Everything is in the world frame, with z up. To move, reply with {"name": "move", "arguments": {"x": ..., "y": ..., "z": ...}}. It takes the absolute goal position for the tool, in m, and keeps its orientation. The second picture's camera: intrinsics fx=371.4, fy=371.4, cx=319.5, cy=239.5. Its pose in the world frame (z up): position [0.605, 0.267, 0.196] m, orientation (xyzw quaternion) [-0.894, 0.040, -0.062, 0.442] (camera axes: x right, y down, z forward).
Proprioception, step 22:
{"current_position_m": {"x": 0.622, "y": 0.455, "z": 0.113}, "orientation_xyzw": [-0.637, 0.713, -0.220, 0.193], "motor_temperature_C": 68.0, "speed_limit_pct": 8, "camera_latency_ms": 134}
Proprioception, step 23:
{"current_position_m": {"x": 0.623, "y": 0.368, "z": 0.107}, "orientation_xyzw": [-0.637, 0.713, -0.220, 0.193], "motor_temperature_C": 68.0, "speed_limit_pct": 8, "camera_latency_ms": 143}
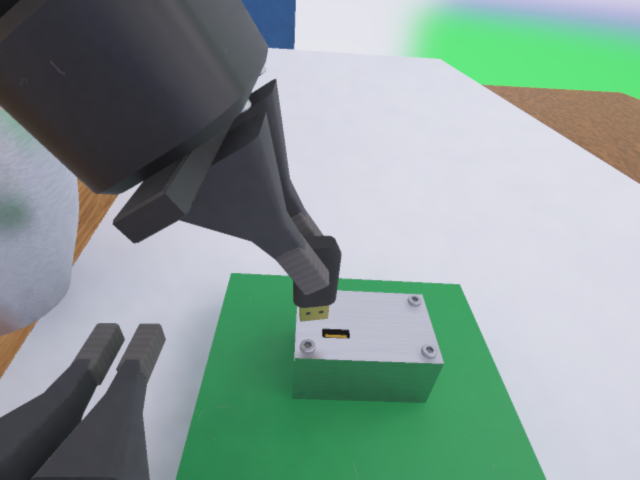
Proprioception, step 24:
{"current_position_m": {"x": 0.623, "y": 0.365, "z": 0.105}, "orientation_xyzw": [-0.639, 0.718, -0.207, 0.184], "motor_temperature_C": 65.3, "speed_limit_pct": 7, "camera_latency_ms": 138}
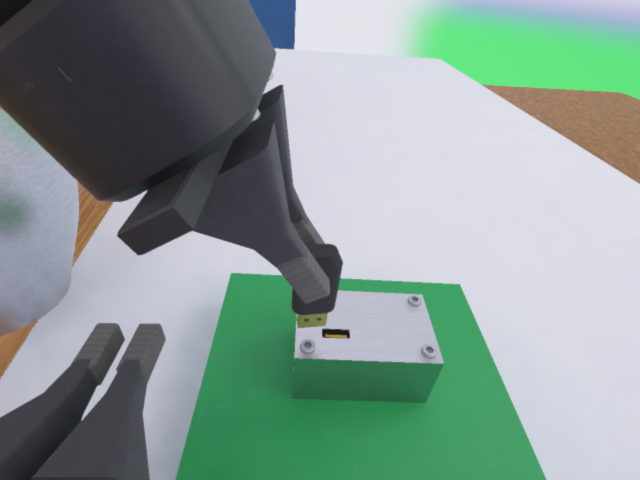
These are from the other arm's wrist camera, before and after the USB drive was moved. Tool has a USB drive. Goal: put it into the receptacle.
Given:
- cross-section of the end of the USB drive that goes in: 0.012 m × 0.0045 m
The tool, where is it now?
{"x": 0.623, "y": 0.365, "z": 0.105}
